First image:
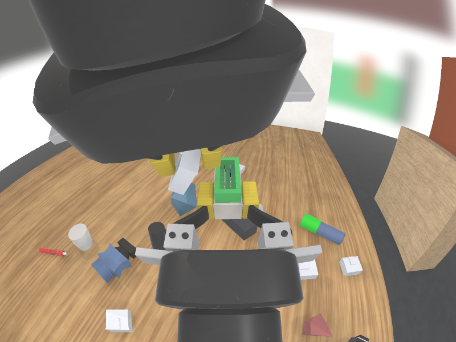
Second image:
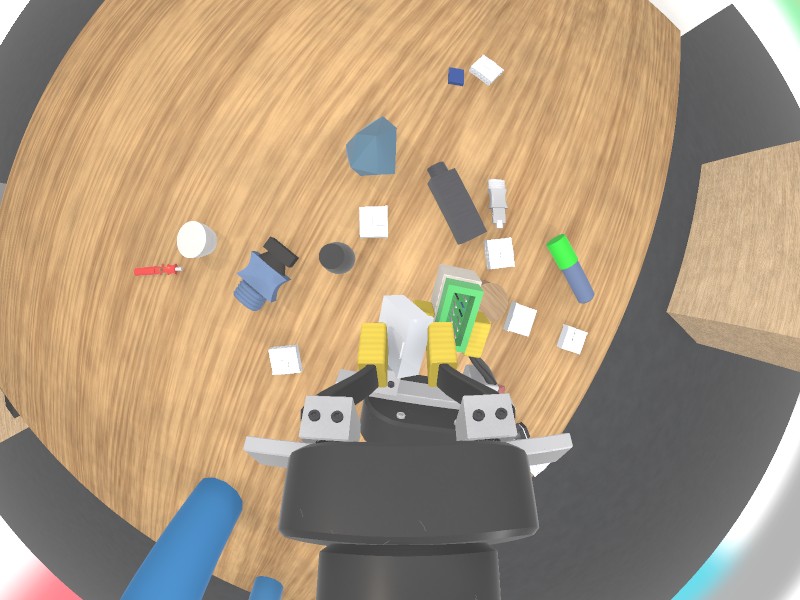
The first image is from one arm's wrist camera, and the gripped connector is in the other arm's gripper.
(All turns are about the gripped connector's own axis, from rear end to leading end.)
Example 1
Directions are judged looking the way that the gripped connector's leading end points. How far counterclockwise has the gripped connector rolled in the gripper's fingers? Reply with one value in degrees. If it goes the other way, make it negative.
-14
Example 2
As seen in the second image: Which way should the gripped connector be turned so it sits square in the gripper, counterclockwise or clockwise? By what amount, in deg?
14 deg counterclockwise
